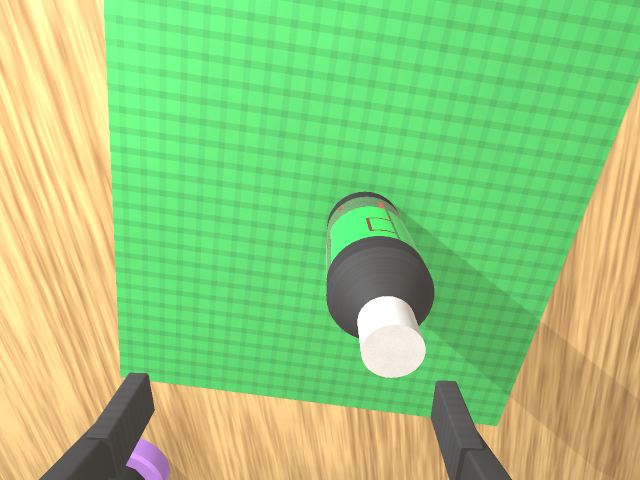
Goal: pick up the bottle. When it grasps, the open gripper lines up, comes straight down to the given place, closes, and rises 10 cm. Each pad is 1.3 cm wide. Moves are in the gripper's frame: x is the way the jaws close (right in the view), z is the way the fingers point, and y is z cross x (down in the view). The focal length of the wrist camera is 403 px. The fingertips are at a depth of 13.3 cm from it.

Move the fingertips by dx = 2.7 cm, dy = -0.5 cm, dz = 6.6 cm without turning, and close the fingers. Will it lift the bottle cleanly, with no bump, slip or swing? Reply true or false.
false

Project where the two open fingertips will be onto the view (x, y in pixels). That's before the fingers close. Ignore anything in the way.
(262, 285) and (457, 290)
